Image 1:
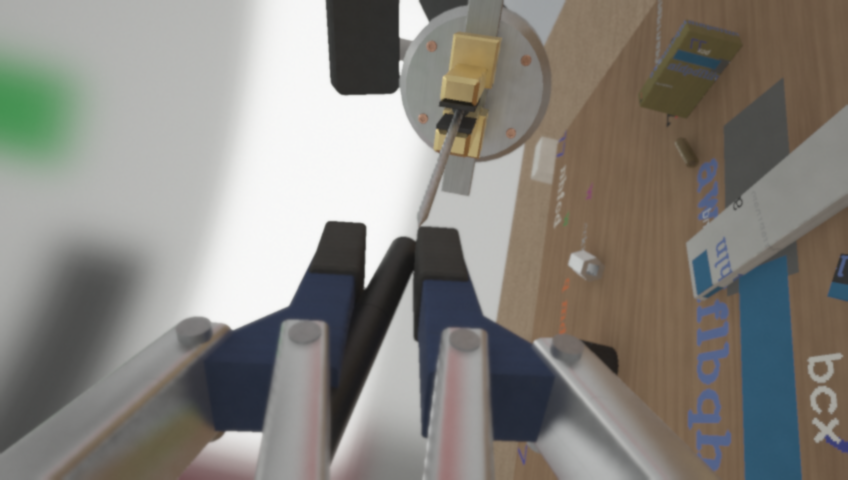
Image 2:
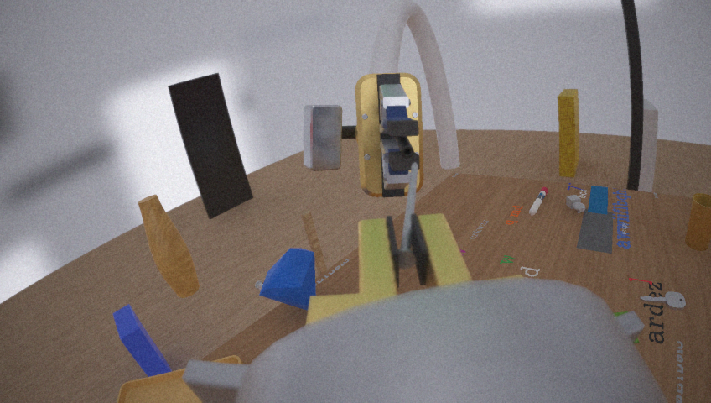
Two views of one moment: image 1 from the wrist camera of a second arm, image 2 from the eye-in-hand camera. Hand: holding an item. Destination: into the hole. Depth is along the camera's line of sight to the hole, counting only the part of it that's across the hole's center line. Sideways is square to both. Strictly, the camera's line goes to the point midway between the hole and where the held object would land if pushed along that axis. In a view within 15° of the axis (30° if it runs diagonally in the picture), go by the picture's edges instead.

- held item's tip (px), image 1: (418, 226)
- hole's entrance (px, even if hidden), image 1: (405, 249)
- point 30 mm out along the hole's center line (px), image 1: (428, 202)
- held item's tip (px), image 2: (415, 162)
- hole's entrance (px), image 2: (407, 152)
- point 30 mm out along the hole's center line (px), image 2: (416, 173)
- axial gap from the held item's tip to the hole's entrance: 16 mm
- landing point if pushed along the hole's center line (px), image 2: (410, 152)
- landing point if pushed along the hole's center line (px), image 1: (404, 255)

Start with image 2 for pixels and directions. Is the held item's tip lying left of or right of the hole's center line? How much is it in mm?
right, 1 mm

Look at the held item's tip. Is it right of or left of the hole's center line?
right

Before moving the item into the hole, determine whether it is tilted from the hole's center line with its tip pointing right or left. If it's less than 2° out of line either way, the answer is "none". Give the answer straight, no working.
right

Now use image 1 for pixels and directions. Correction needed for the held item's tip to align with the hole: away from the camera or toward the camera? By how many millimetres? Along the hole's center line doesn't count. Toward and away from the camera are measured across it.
toward, 1 mm

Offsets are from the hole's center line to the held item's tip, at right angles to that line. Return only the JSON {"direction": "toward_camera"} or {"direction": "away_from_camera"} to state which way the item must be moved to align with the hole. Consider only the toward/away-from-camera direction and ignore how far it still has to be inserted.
{"direction": "toward_camera"}
